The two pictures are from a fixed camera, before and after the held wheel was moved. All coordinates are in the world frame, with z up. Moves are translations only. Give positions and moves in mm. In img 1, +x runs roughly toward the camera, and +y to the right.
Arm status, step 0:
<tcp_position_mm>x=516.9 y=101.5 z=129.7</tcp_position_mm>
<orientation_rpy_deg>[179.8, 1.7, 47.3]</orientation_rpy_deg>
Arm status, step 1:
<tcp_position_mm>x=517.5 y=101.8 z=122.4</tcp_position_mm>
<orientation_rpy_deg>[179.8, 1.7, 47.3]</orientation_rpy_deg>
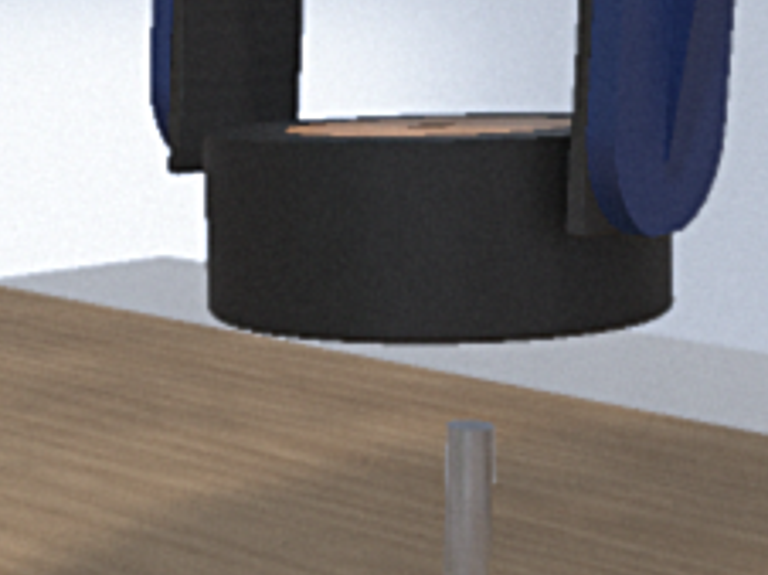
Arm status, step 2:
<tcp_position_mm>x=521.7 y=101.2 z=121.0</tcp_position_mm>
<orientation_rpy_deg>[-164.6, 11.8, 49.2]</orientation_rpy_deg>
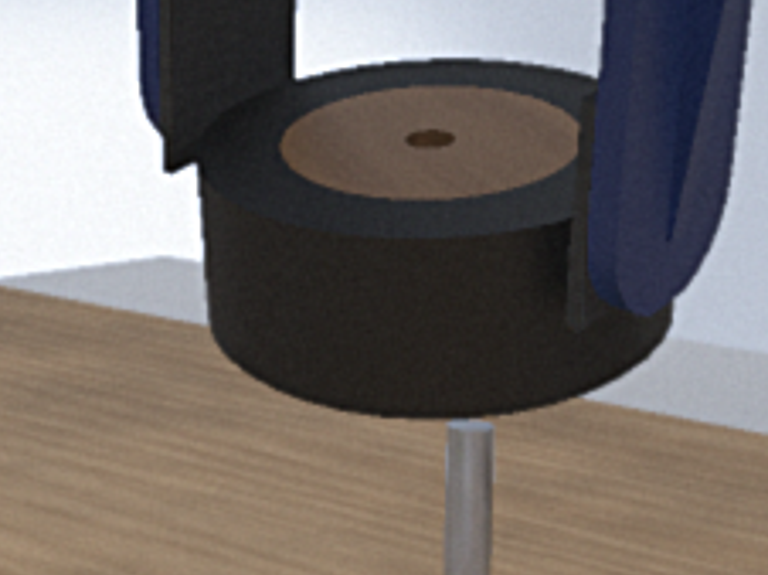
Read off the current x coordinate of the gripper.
521.7 mm

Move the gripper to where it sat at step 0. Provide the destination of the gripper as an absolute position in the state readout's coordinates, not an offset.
x=516.9 y=101.5 z=129.7
